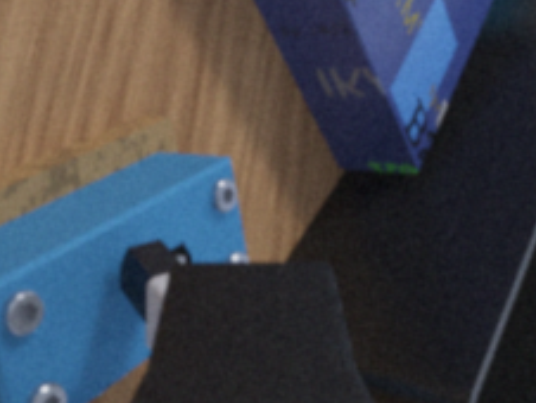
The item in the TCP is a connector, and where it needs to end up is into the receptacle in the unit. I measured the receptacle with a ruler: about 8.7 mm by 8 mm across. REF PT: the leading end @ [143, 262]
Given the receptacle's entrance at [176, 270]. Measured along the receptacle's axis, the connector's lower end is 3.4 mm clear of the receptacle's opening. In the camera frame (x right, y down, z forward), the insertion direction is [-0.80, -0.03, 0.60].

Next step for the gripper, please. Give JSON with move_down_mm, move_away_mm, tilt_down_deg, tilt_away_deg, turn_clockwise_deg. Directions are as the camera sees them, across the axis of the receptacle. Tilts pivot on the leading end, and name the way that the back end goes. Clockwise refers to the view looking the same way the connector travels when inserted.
{"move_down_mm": 0.3, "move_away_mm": 11.8, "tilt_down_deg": -24, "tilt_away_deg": 13, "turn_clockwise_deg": -4}
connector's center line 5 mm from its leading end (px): [156, 278]
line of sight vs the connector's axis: 40°
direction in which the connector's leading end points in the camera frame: [-0.52, -0.37, 0.77]
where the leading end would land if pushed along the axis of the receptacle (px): [128, 259]
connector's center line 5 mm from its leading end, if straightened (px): [166, 266]
